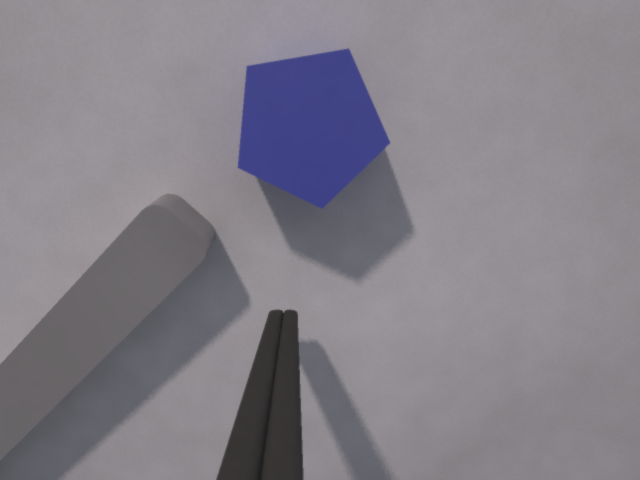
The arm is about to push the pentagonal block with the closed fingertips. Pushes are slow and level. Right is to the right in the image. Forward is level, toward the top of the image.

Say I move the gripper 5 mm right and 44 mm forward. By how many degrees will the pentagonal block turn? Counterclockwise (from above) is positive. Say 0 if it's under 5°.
0

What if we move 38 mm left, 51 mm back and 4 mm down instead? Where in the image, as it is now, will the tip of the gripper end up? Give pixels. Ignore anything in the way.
(180, 437)

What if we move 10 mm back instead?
(284, 345)
